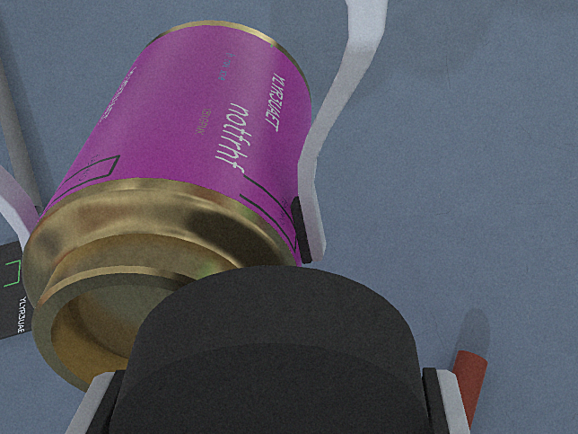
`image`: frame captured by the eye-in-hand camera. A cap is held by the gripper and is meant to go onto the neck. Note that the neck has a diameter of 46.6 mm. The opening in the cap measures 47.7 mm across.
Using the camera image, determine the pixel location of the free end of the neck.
x=145, y=348
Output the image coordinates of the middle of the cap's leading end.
x=276, y=365
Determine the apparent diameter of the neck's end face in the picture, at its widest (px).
221
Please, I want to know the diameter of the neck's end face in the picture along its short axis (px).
133
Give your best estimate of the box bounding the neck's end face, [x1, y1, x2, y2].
[34, 273, 252, 409]
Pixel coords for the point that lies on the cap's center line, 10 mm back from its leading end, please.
x=274, y=416
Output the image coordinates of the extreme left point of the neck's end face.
x=34, y=331
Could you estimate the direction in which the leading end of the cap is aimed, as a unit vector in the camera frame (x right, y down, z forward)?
[-0.04, -0.52, 0.85]
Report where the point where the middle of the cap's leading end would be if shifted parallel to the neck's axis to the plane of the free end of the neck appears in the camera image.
x=281, y=320
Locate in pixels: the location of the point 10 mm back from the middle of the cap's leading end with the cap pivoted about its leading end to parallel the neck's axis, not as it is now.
x=271, y=416
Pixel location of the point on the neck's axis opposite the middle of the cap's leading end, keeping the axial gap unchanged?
x=131, y=392
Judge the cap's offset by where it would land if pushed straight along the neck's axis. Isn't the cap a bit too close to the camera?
Yes
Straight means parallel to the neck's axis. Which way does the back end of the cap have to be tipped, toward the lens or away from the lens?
Away from the lens
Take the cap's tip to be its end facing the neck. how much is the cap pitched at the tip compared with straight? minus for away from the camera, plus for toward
-1.7°
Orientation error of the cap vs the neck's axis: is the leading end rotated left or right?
left
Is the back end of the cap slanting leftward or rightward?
It slants rightward.
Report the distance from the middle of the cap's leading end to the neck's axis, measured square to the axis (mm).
29.8
